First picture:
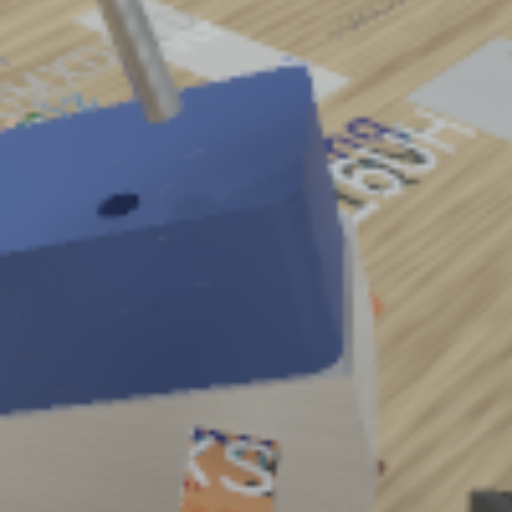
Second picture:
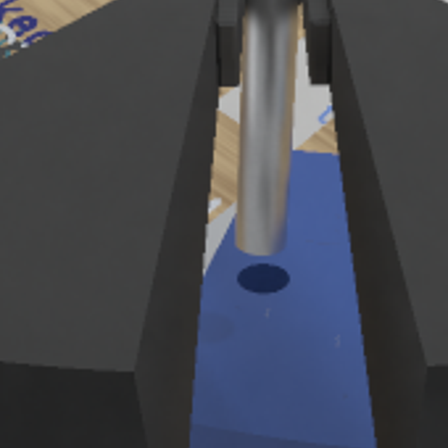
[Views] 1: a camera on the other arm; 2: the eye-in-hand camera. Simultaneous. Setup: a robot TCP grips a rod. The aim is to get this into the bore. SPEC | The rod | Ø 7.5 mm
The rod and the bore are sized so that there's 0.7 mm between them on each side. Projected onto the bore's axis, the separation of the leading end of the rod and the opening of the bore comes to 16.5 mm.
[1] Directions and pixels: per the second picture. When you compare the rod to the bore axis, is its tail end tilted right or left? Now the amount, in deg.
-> 2° right
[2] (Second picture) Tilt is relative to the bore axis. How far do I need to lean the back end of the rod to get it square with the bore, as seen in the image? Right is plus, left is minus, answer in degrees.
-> -2°
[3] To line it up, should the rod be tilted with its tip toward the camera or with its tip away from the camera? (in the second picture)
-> Tilt it 5° with its tip away from the camera.
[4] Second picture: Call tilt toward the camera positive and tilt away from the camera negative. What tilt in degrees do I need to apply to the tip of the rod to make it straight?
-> -5°
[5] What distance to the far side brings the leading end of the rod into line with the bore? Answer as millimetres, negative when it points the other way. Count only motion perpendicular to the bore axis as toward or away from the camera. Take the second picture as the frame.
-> 13.6
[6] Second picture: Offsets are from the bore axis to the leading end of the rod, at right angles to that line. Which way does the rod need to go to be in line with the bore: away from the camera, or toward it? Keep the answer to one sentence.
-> It needs to go away from the camera.
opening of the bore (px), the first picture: [117, 205]
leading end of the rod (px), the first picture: [163, 112]
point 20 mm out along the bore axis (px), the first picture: [89, 117]
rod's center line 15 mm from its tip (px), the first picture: [135, 41]
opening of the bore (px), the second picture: [263, 278]
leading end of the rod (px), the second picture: [260, 243]
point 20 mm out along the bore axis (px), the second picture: [264, 179]
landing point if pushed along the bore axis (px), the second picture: [260, 327]
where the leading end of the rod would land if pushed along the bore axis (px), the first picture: [185, 186]
